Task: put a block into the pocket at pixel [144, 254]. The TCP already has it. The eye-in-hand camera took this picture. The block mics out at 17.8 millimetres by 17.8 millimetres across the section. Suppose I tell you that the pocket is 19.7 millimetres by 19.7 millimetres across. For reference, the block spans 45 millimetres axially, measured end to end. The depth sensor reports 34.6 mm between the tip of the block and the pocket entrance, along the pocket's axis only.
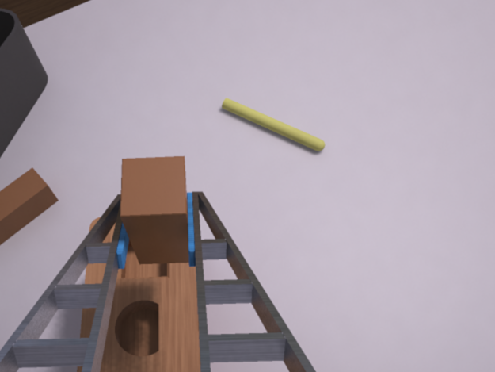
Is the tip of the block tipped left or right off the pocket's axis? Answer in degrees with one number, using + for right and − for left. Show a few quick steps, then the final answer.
Tip at [164, 239]
30 mm back along its center line: [157, 206]
If it were straight, that would be at [158, 197]
The difference has a component of 2.6 px left
At about 3.27 px/mm, that's 2.6 / 3.27 = 0.8 mm
Its rear end leans asin(0.8 / 30) = 2° that way, so its tip points right
So: +2
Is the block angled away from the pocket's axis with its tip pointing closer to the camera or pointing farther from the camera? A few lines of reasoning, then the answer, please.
Tip at [164, 239]
30 mm back along its center line: [157, 206]
If it were straight, that would be at [158, 197]
The difference has a component of 9.0 px closer to the camera
At about 2.81 px/mm, that's 9.0 / 2.81 = 3.2 mm
Its rear end leans asin(3.2 / 30) = 6° that way, so its tip points farther from the camera
So: Farther
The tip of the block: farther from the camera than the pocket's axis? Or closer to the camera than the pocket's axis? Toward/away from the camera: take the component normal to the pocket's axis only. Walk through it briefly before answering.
Tip at [164, 239], pocket at [144, 254]
Gap along the axis ≈ 34.6 mm
Pushed straight in, it lands at [169, 275]
Its miss has a component of 25.4 px closer to the camera
Scale that way ≈ 2.15 px/mm
Offset = 25.4 / 2.15 = 11.8 mm
So: Closer
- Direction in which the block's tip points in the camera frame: [0.04, 0.42, 0.91]
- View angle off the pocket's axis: 25°
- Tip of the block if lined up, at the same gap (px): [134, 216]
